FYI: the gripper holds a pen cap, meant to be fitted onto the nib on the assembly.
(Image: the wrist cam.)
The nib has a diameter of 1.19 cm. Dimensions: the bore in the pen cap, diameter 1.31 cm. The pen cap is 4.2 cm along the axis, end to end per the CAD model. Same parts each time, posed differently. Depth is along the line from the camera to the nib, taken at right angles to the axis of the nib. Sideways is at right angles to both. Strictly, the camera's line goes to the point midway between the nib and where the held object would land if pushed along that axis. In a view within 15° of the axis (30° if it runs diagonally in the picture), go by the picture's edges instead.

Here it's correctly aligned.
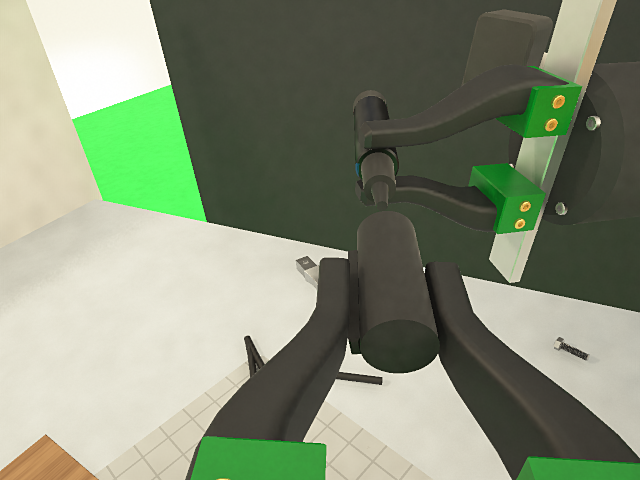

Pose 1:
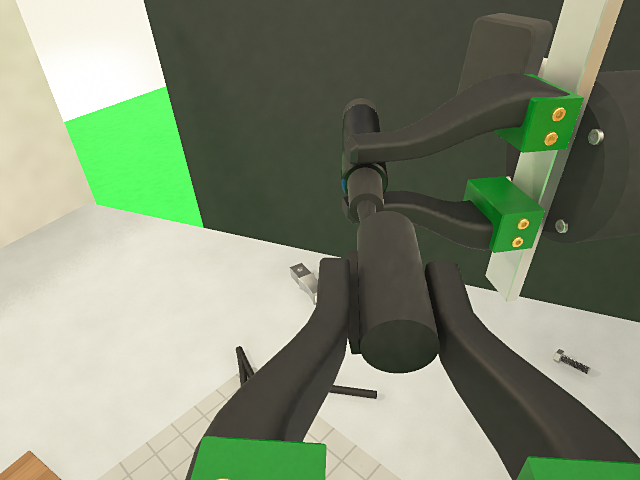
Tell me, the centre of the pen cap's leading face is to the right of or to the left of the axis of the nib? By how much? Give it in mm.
right, 4.9 mm
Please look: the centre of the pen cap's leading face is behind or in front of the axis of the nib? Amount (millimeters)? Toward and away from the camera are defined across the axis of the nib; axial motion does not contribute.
behind, 1.1 mm
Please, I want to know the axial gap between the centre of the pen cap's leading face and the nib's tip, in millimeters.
3.0 mm

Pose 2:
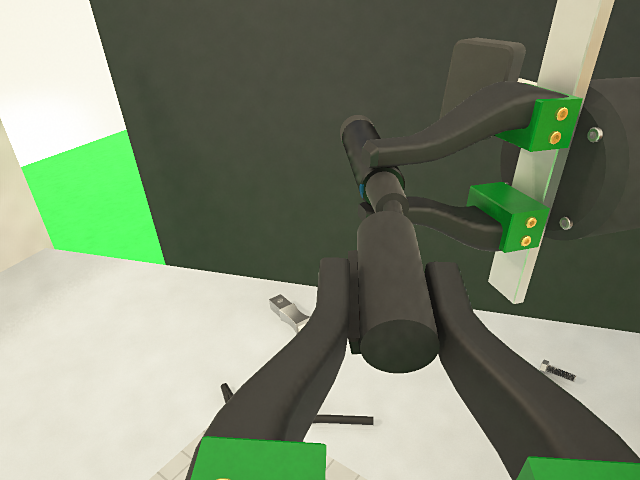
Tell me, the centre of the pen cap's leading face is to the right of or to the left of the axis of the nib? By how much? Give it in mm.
left, 4.8 mm
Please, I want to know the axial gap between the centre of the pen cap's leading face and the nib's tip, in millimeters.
3.9 mm

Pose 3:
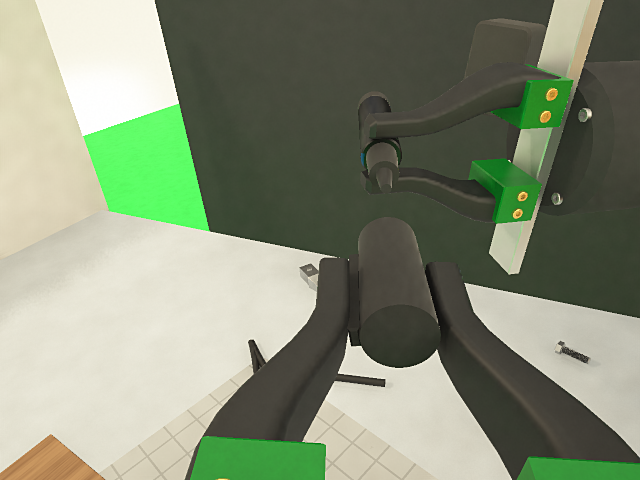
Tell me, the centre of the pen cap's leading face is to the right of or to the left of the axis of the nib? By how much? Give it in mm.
left, 2.2 mm
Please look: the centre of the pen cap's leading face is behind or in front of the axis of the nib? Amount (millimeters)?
behind, 3.6 mm
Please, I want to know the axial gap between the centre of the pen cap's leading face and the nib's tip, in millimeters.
27.5 mm

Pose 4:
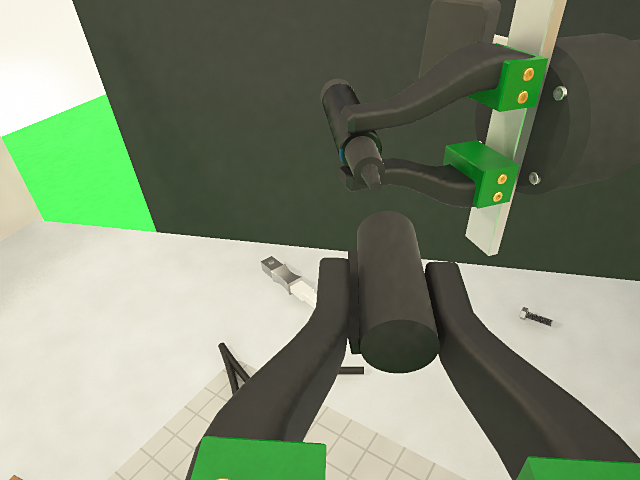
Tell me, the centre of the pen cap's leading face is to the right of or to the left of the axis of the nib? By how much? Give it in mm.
left, 2.7 mm
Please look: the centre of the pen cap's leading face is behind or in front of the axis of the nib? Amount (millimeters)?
behind, 4.4 mm
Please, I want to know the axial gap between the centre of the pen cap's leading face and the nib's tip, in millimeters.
19.3 mm

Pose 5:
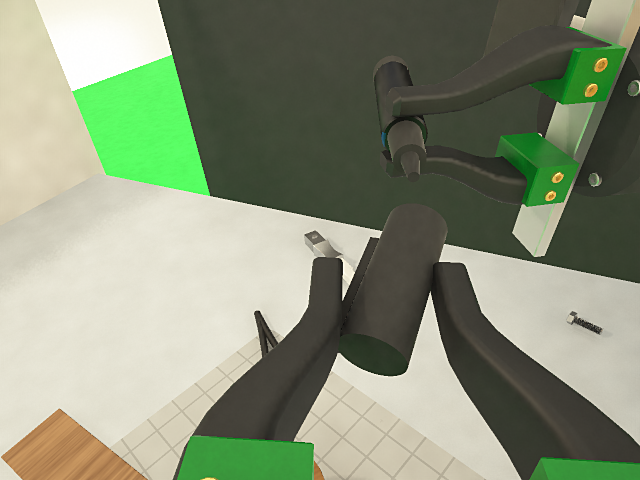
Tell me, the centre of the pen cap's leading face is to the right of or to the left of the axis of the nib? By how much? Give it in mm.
left, 1.8 mm
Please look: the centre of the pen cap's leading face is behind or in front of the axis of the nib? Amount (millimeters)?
behind, 4.9 mm
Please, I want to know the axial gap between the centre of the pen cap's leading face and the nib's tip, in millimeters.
17.4 mm

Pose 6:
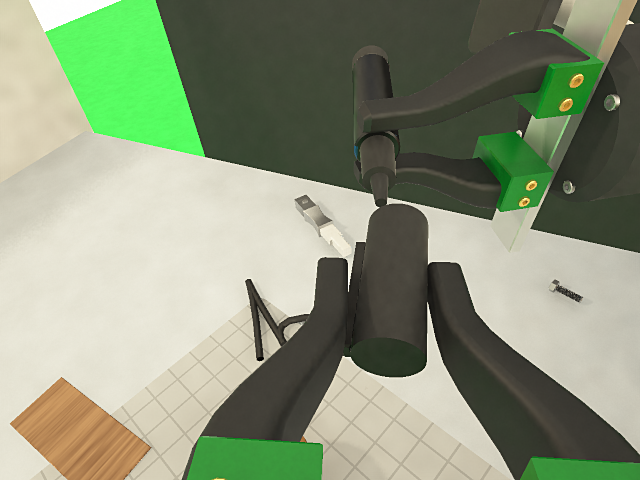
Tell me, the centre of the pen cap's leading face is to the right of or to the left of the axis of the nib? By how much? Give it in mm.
right, 4.2 mm
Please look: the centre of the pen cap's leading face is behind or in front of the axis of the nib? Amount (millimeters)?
in front, 1.1 mm
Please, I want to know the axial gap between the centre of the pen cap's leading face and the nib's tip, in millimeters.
11.4 mm

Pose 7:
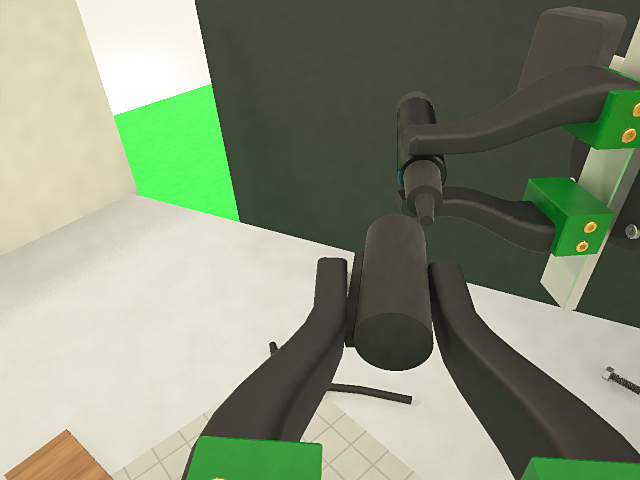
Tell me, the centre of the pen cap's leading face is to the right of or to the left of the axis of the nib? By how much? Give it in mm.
left, 8.9 mm
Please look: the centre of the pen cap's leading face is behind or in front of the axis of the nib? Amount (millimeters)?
behind, 4.7 mm
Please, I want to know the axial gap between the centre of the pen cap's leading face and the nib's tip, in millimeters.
0.9 mm
